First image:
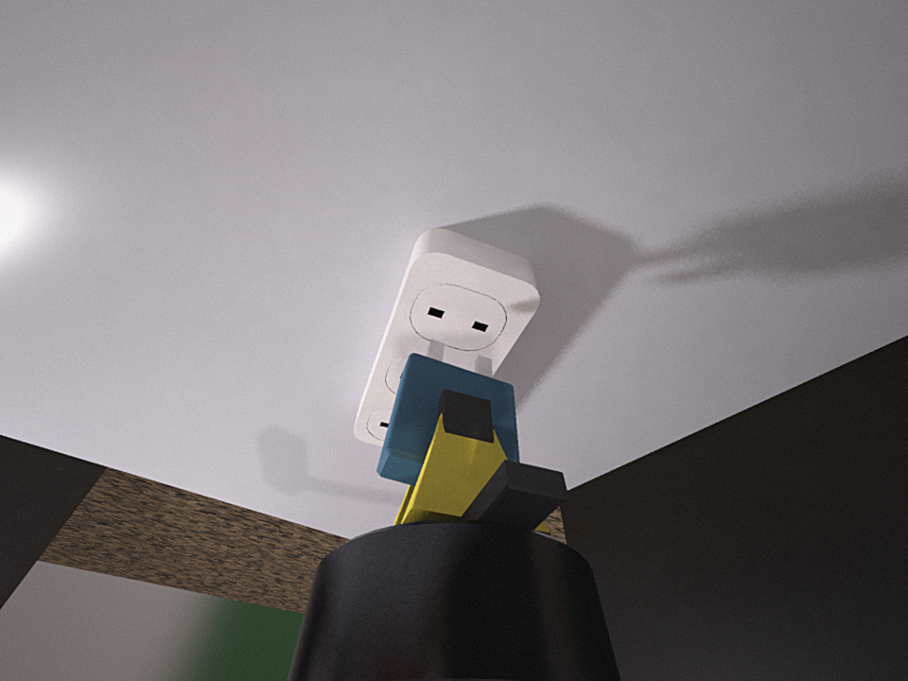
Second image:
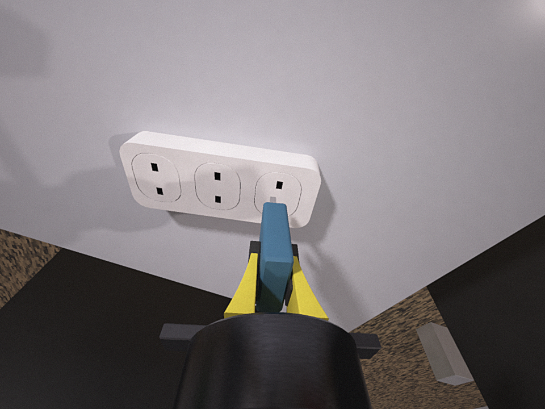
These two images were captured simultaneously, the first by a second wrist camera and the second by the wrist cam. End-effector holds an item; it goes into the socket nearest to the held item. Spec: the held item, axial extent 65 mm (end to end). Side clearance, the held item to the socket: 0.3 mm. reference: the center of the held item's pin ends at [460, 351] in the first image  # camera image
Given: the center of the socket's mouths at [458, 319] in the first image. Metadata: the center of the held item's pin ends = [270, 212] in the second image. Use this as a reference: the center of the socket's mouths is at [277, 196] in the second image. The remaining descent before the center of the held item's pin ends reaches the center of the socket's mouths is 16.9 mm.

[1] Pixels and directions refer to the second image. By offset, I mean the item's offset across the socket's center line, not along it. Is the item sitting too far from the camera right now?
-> Yes
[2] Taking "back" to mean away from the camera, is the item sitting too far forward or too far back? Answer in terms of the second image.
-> too far back
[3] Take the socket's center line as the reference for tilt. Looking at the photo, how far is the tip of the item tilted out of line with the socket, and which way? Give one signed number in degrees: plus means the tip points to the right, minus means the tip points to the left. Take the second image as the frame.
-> -5°
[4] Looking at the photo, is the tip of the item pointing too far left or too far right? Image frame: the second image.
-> It's pointing too far left.
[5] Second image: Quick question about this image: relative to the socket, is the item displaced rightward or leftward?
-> It's displaced leftward.
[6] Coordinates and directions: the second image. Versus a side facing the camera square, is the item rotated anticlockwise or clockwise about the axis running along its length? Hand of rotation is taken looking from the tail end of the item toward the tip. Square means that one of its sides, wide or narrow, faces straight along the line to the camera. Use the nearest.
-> clockwise
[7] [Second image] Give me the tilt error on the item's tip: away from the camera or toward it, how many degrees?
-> Away from the camera, 4°
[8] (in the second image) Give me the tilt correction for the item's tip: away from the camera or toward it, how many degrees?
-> Toward the camera, 4°
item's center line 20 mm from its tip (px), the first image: [457, 382]
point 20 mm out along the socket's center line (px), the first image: [457, 349]
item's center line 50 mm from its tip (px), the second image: [272, 266]
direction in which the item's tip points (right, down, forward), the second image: [-0.03, -0.57, 0.82]
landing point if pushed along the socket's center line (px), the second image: [272, 198]
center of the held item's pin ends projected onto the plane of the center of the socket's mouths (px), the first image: [460, 327]
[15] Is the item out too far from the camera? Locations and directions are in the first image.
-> Yes
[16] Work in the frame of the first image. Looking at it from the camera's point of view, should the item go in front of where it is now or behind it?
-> front
